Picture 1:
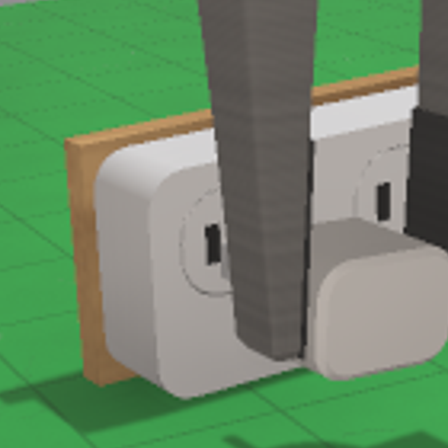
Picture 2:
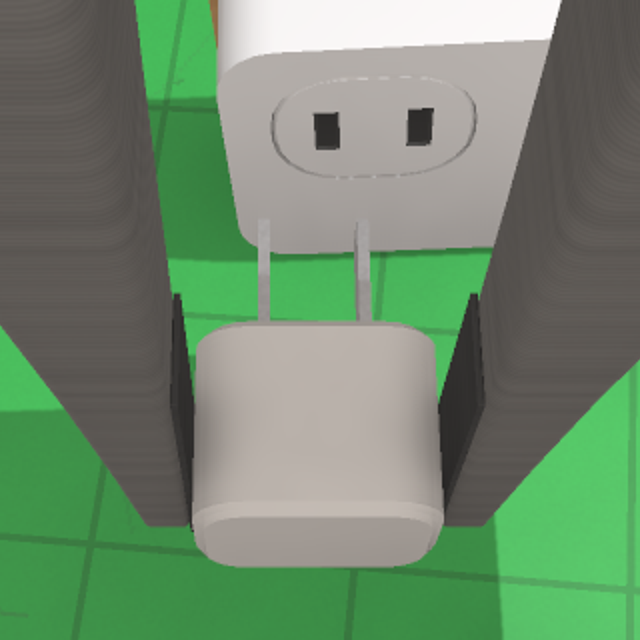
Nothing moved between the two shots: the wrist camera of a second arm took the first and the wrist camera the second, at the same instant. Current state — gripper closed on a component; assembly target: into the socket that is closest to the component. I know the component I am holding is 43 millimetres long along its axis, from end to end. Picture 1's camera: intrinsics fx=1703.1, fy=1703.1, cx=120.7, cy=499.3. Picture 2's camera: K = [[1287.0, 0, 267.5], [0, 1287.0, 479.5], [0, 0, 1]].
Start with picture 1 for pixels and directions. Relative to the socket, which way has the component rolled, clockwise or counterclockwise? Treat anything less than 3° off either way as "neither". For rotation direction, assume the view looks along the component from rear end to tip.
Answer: Clockwise

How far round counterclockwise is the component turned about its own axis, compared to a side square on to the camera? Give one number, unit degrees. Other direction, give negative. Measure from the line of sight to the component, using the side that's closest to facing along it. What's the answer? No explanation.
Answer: 27.4

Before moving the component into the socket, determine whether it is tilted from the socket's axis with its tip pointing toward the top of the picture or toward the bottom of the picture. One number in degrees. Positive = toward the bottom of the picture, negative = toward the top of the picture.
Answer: 0.0

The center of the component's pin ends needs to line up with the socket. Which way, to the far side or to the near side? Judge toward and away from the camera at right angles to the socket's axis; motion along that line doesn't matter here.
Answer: Far side

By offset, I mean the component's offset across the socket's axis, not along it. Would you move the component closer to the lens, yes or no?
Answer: No

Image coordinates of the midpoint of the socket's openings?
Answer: [239, 237]

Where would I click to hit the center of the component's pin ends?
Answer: [251, 254]

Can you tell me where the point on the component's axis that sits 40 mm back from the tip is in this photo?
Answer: [379, 310]

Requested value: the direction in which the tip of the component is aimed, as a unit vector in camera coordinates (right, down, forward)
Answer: [-0.49, -0.36, 0.80]

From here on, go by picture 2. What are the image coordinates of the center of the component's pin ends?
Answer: [312, 230]

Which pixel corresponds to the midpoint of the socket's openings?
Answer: [373, 129]

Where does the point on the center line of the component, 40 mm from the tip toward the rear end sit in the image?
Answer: [316, 517]

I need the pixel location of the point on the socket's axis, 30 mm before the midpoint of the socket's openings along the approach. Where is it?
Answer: [380, 323]

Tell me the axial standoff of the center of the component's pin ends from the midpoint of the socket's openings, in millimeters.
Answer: 17 mm

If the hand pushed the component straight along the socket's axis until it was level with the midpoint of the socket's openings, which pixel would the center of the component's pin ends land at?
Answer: [310, 120]

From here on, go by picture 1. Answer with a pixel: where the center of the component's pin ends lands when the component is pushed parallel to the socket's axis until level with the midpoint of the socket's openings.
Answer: [203, 233]

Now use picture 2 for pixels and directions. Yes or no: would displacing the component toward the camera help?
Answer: No

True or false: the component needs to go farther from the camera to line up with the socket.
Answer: True
